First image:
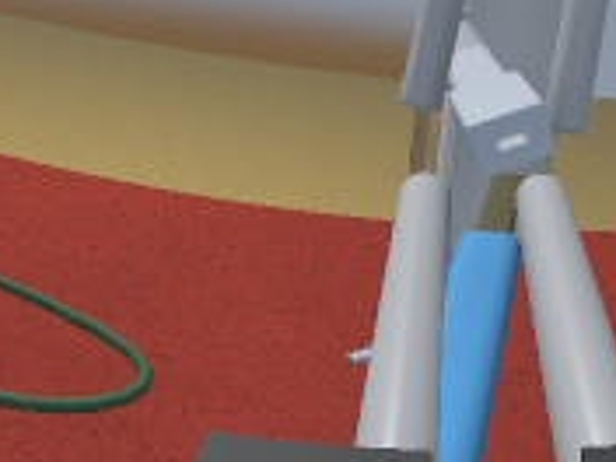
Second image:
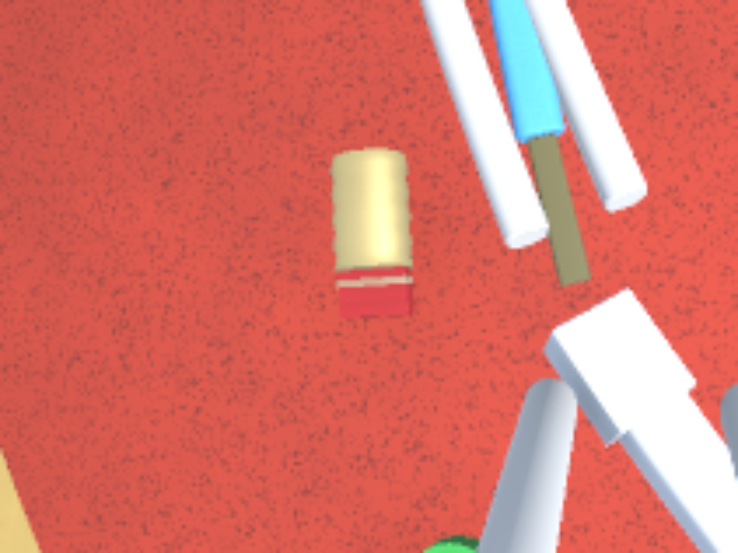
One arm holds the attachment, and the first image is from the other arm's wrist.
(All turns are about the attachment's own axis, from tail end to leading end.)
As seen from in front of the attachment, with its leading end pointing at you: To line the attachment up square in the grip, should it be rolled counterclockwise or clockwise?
clockwise
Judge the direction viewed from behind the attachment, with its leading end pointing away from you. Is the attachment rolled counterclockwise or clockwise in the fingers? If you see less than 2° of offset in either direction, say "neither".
clockwise
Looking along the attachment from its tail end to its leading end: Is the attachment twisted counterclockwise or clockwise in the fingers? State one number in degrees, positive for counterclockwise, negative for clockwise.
-16
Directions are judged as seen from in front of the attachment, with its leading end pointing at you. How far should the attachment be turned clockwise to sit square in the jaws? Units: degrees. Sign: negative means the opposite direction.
16
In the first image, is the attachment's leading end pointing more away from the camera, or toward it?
toward
